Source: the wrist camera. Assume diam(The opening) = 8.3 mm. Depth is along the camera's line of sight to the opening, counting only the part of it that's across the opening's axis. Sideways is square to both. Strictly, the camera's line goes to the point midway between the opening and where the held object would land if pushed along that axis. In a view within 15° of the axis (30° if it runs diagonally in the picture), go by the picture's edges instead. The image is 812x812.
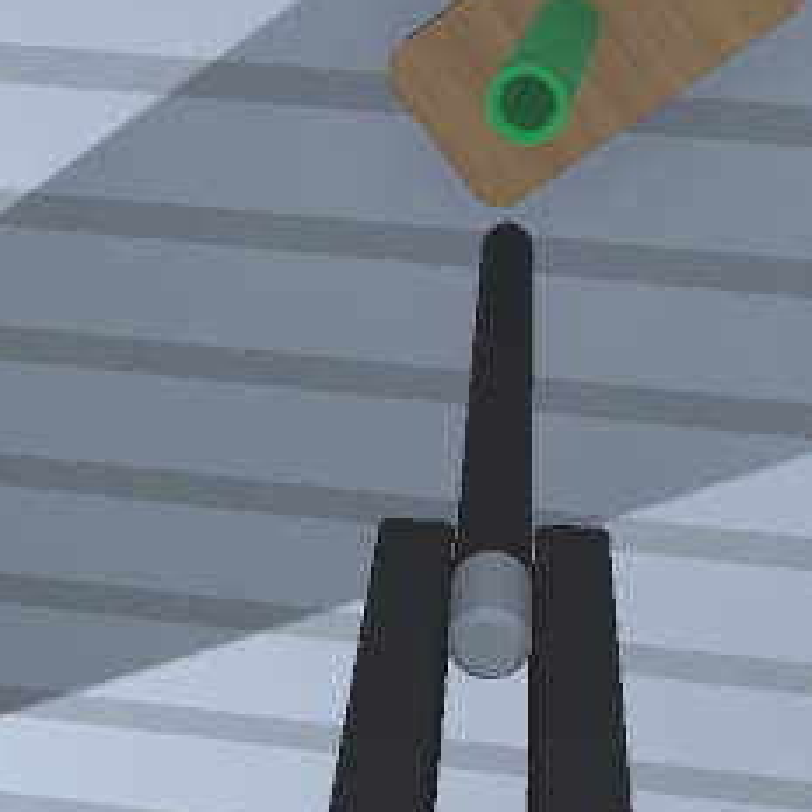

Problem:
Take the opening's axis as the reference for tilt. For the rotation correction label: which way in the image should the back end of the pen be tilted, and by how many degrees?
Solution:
Left, 6.7°

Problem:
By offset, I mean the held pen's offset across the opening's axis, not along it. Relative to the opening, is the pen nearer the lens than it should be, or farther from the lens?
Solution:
Farther

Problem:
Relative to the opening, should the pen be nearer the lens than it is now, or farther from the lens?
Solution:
Nearer

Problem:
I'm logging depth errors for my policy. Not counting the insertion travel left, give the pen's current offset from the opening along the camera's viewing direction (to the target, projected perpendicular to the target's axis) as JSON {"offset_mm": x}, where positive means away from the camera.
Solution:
{"offset_mm": 17}
